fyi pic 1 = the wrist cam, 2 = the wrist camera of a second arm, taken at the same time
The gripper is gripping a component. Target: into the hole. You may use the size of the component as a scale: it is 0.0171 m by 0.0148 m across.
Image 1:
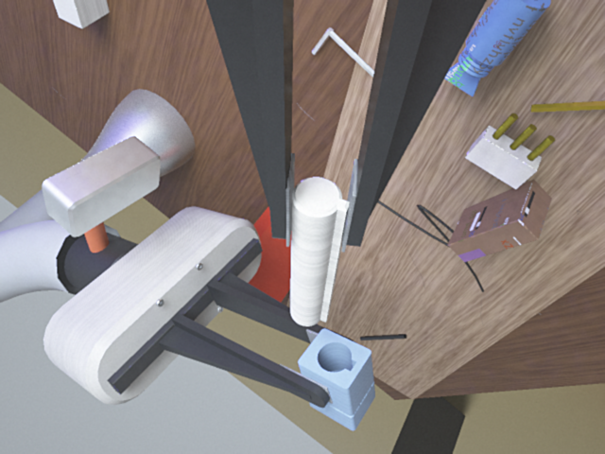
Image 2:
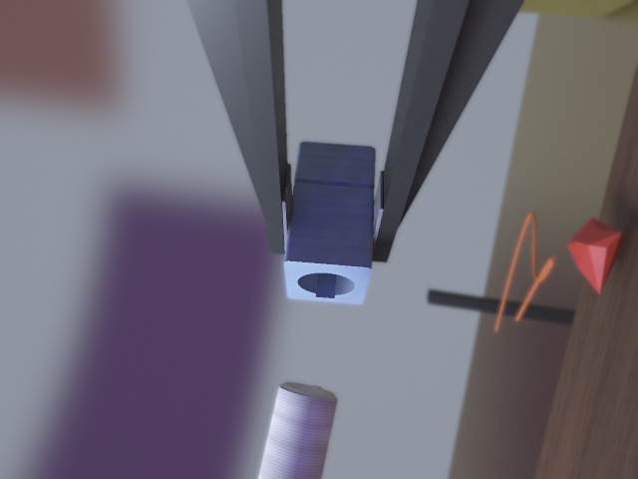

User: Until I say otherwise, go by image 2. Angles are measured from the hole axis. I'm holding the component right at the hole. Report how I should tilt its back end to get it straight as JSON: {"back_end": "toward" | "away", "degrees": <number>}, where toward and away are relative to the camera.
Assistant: {"back_end": "toward", "degrees": 18}
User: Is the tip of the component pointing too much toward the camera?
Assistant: Yes
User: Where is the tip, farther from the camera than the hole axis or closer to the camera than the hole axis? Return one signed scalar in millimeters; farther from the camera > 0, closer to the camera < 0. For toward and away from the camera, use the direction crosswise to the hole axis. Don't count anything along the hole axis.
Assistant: -9
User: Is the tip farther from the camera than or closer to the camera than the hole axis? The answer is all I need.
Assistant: closer
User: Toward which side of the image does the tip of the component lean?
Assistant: Right
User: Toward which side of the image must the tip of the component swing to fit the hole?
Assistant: Left
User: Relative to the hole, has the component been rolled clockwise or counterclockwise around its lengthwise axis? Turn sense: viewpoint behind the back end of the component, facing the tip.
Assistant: counterclockwise
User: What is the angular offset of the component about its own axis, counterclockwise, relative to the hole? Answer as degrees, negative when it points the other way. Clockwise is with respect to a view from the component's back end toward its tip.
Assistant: 12
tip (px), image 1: (306, 311)
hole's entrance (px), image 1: (334, 356)
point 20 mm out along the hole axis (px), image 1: (329, 331)
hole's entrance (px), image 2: (326, 284)
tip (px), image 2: (309, 388)
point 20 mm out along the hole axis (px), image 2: (320, 352)
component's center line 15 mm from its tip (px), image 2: (295, 451)
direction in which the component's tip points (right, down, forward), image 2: [0.22, -0.96, 0.16]
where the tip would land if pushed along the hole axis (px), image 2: (319, 271)
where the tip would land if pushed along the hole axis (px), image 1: (316, 352)
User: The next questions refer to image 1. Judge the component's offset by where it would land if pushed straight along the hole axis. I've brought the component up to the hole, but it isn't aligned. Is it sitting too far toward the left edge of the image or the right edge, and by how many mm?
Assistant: The left edge, 8 mm
